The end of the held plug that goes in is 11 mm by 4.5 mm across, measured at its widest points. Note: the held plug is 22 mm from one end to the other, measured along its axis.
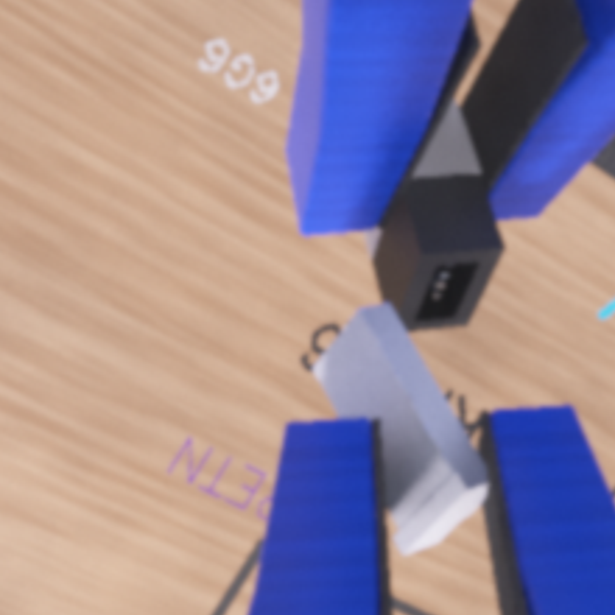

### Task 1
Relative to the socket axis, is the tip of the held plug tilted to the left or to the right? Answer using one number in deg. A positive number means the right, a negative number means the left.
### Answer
-14.7
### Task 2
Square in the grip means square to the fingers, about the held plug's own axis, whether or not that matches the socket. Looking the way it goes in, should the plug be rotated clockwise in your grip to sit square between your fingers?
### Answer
No
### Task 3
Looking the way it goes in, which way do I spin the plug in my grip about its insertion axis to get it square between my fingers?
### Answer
Counterclockwise
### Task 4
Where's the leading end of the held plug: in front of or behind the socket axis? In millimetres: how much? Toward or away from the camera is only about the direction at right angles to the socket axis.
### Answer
Behind, 1 mm
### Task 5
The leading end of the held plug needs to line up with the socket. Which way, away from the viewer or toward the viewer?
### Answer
Toward
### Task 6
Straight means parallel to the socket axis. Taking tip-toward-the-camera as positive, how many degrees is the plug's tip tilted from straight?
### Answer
6.1 degrees
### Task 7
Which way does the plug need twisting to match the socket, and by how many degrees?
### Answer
Counterclockwise, 19.1°
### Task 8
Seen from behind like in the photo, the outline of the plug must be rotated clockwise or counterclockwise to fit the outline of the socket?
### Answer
counterclockwise
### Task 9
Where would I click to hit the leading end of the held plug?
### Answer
[350, 334]
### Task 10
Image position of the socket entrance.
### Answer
[446, 292]
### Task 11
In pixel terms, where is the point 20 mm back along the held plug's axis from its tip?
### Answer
[443, 501]
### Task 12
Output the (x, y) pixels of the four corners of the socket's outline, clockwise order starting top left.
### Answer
[436, 265], [481, 261], [454, 318], [412, 322]
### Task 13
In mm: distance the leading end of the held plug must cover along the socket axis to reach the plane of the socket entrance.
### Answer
1 mm
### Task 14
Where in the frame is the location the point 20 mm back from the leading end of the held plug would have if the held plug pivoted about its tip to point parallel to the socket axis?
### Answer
[392, 516]
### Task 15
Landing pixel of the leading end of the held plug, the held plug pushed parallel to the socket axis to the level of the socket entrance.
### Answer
[347, 326]
